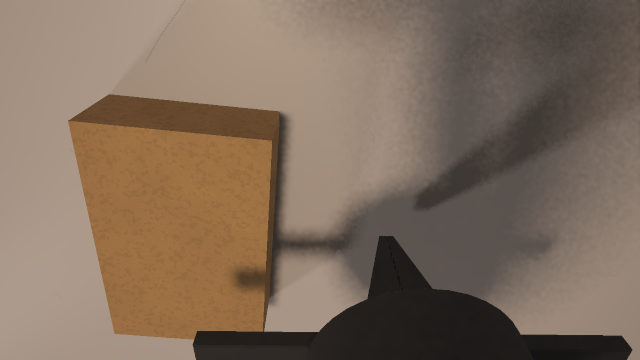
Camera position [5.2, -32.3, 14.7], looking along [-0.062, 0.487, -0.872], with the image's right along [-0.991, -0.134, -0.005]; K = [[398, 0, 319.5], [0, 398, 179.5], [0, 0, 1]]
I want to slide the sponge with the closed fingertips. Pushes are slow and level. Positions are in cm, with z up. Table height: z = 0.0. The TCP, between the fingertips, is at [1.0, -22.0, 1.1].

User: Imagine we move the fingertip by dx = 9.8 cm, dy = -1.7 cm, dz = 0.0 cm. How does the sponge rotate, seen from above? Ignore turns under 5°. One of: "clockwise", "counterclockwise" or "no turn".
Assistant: counterclockwise
